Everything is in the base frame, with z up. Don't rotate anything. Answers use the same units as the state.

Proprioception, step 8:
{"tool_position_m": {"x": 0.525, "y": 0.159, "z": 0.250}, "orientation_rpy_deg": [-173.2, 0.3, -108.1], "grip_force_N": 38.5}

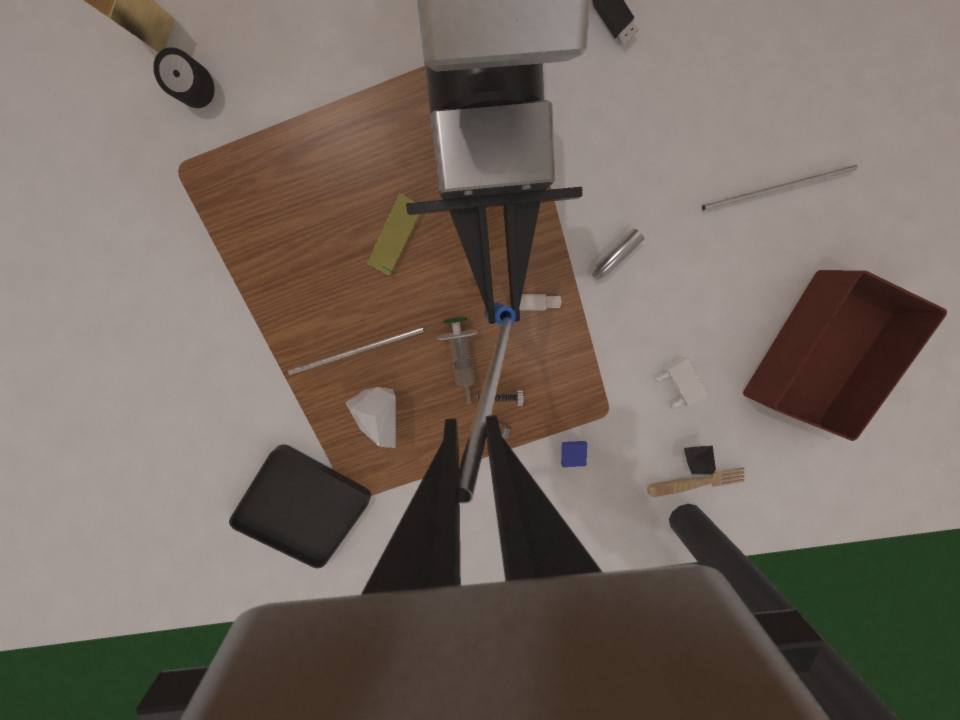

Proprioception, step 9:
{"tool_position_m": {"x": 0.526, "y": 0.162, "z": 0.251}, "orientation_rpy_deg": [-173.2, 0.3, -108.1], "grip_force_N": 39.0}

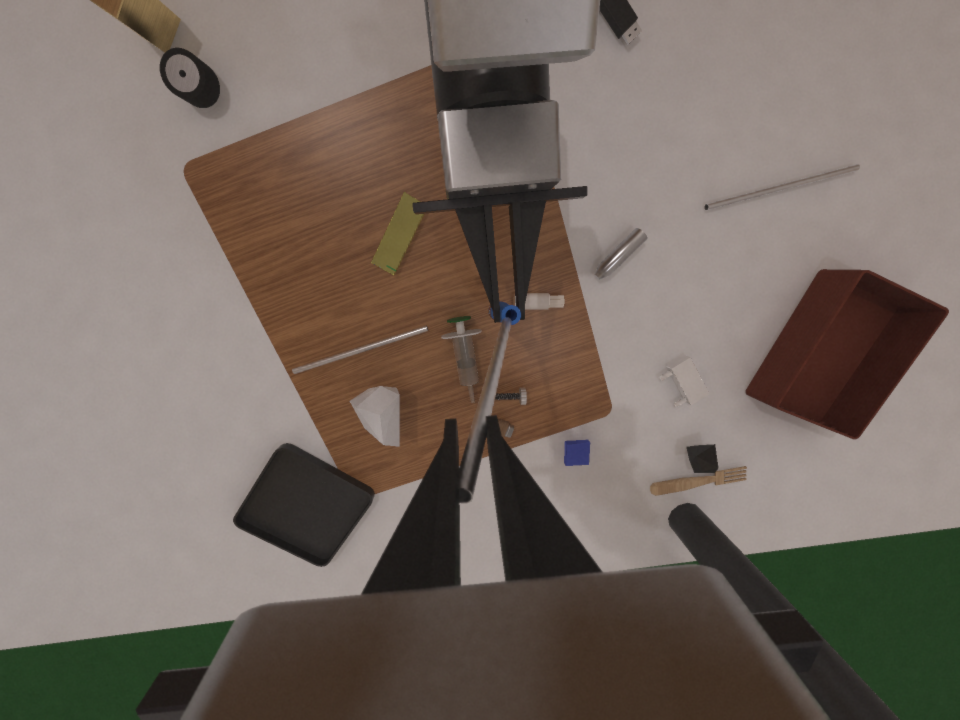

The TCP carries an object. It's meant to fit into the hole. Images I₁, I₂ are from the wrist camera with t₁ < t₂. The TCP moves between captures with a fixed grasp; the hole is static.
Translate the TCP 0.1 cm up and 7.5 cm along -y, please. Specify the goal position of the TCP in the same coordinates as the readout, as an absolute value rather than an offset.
{"x": 0.526, "y": 0.087, "z": 0.252}
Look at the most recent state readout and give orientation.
[-173.2, 0.3, -108.1]
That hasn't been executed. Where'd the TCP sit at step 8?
{"x": 0.525, "y": 0.159, "z": 0.250}
